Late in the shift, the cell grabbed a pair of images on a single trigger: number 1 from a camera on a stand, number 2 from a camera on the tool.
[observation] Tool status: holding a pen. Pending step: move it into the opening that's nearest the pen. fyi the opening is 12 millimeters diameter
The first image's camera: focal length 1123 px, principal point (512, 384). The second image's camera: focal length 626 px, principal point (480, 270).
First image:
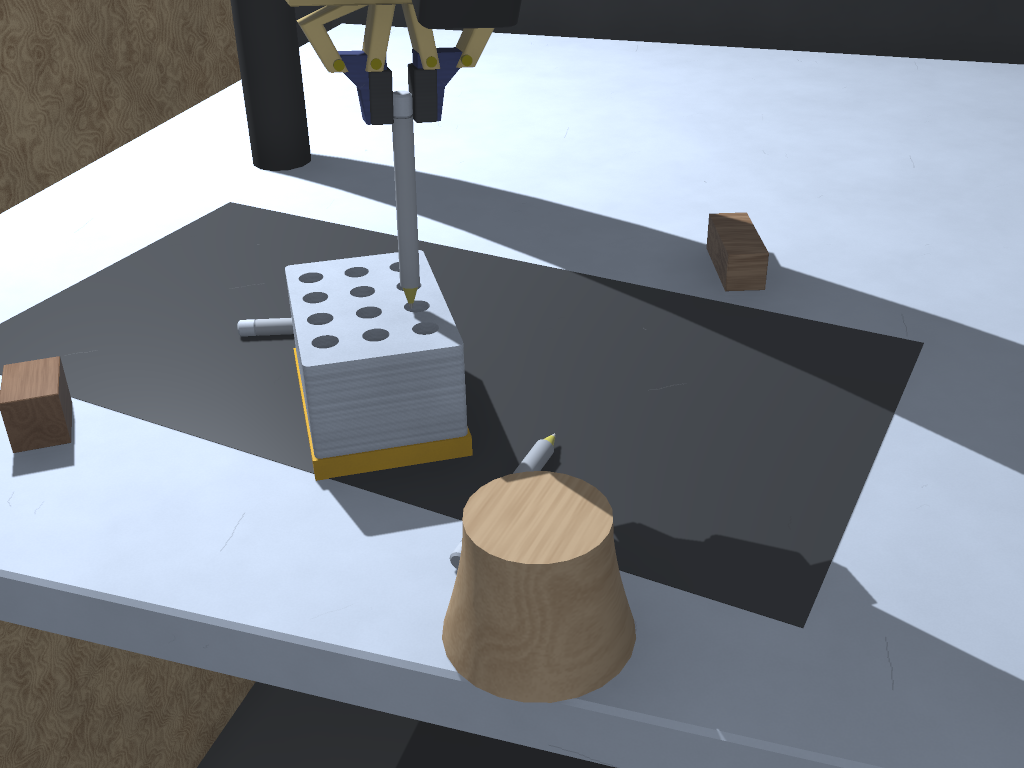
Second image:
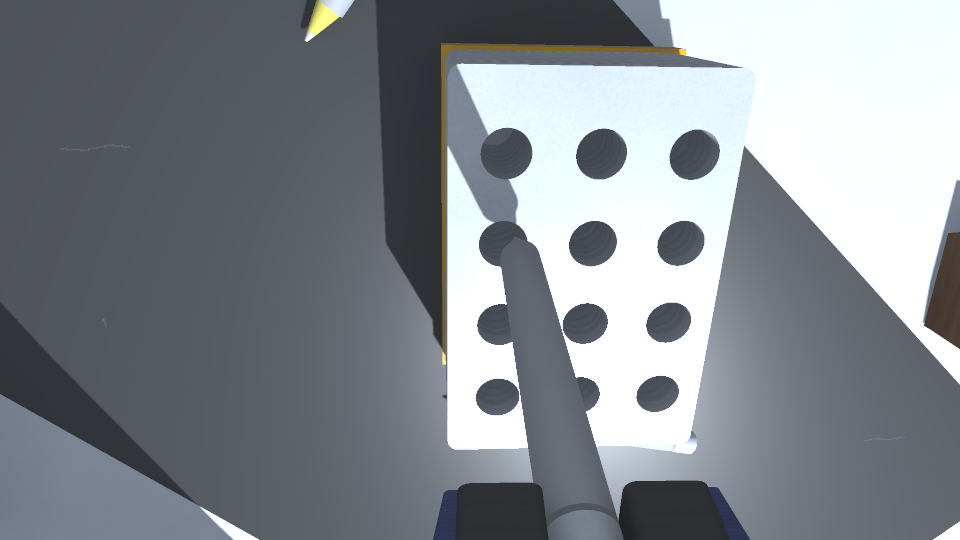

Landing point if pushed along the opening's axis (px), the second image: (515, 238)
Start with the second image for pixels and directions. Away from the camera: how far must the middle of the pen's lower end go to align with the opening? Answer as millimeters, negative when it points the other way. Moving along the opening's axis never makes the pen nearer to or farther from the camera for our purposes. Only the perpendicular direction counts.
0.5
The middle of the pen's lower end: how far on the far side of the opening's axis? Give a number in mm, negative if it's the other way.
-0.5
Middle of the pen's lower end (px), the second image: (515, 238)
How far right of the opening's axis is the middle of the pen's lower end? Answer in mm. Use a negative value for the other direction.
3.3
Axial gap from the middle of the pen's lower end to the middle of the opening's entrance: 0.2 mm
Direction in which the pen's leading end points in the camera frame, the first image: [0.00, 0.88, 0.48]
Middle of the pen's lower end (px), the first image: (411, 308)
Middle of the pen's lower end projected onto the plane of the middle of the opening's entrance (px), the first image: (411, 308)
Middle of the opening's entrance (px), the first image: (416, 306)
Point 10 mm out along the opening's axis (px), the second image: (507, 259)
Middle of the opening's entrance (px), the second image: (503, 244)
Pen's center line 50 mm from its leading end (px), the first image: (406, 204)
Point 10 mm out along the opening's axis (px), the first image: (415, 286)
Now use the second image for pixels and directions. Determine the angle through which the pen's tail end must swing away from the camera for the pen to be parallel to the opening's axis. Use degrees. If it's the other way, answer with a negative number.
-1
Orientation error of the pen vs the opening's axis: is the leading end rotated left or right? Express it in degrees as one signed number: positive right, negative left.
2
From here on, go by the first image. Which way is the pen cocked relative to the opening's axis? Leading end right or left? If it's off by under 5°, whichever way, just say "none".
none
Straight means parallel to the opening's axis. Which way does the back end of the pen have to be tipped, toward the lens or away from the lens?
Toward the lens
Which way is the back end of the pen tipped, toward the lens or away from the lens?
Away from the lens
